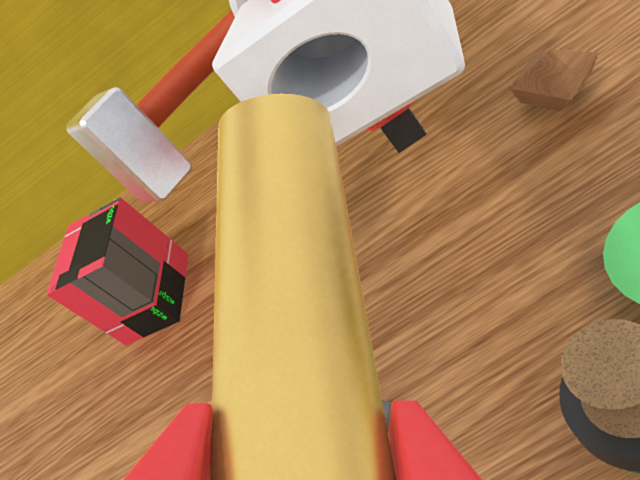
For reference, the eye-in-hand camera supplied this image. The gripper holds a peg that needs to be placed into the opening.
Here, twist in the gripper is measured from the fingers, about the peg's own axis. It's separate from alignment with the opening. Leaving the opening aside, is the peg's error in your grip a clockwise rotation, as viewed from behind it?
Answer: No

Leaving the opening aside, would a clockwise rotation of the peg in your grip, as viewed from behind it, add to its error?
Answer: No

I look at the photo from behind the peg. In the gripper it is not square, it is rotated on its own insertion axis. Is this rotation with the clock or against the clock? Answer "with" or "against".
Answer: against

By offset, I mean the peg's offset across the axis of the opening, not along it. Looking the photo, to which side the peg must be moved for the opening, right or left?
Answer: Right

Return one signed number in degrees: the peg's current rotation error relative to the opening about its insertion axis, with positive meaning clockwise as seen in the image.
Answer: 33

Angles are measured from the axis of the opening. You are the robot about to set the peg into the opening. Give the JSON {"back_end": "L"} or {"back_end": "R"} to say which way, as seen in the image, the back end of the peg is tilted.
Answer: {"back_end": "R"}

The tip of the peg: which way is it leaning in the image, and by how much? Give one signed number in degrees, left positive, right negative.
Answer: 12°

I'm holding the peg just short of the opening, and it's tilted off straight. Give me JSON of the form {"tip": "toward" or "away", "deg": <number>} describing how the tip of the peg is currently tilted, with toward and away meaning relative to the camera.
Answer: {"tip": "toward", "deg": 5}

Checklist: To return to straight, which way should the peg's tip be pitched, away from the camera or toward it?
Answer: The tip should be pitched 5° away from the camera.

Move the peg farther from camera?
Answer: No

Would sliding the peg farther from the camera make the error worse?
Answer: Yes

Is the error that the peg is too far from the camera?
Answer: Yes
